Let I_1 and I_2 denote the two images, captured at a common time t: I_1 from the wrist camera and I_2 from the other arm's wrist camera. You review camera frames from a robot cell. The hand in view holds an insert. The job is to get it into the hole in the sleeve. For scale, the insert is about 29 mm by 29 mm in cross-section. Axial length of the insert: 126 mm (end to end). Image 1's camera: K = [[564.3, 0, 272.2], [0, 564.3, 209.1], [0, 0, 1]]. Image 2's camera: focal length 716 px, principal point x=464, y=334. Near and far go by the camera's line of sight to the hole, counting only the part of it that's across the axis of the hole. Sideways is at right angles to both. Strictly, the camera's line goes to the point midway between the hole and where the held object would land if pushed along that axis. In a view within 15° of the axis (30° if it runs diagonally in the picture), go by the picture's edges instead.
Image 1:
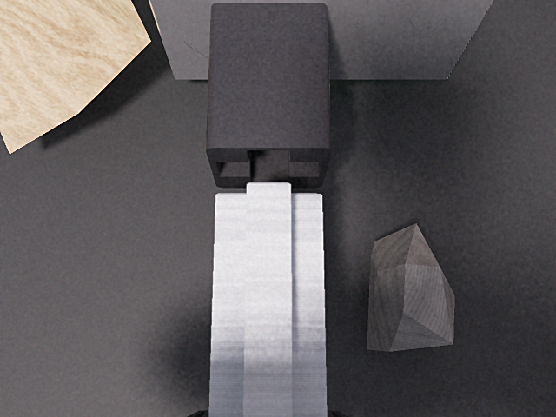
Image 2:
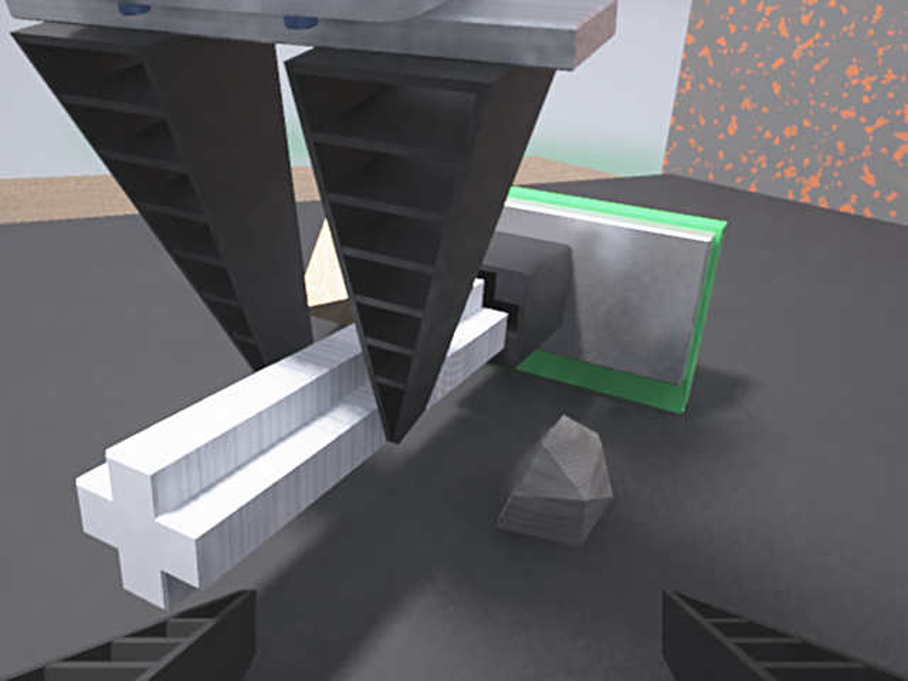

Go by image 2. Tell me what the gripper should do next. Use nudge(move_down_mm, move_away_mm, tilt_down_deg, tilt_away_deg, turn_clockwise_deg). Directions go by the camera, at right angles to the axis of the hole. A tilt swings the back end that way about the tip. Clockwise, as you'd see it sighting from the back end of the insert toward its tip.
nudge(0.0, 0.0, 0, 0, 0)
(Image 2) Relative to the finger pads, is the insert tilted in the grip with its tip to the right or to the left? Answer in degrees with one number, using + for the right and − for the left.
0.2
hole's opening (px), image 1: x=269, y=169
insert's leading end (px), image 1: x=269, y=198
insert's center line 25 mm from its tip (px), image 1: x=268, y=286
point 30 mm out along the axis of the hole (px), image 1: x=269, y=273
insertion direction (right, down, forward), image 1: [0.00, -0.96, 0.28]
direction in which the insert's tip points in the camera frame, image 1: [0.00, -0.96, 0.28]
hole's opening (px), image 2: x=476, y=312
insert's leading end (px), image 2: x=464, y=319
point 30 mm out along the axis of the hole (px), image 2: x=432, y=340
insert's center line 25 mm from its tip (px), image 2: x=426, y=345
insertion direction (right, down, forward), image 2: [0.44, -0.31, 0.84]
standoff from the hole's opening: 0.9 cm
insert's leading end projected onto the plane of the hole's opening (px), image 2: x=476, y=312
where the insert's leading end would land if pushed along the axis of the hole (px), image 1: x=269, y=169
